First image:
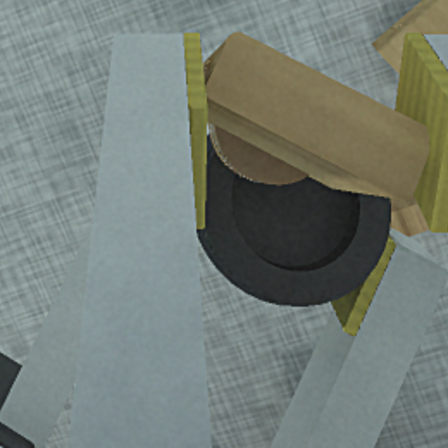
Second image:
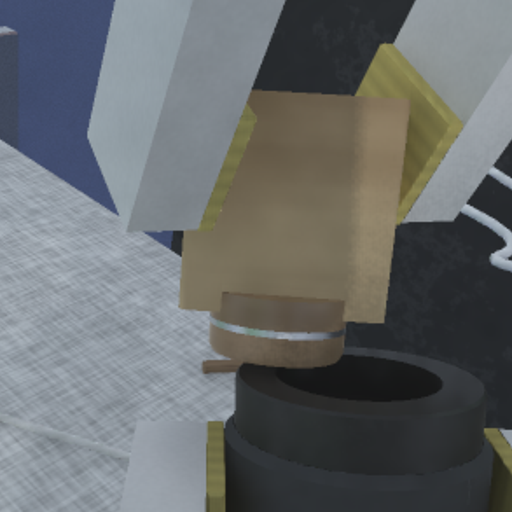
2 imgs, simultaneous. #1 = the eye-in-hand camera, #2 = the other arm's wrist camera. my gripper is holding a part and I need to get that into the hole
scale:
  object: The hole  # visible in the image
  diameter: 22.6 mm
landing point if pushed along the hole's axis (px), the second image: [274, 356]
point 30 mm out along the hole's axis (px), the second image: [371, 154]
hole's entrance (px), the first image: [295, 202]
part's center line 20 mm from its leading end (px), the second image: [286, 219]
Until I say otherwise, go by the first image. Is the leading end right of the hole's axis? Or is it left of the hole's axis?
left
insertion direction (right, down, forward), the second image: [-0.01, 0.98, 0.22]
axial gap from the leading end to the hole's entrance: 0.7 mm
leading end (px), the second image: [274, 351]
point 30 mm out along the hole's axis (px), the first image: [334, 215]
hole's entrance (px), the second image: [356, 375]
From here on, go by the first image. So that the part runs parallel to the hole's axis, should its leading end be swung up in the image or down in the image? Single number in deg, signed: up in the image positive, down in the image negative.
0
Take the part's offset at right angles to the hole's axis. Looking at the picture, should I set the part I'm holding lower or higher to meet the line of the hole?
lower
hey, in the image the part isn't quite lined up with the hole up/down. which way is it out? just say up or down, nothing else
up
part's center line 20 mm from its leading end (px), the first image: [288, 119]
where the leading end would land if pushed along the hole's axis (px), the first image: [262, 124]
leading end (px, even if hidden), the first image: [263, 124]
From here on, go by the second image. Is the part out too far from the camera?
Yes
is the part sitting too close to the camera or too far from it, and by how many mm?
too far from the camera, 7.9 mm
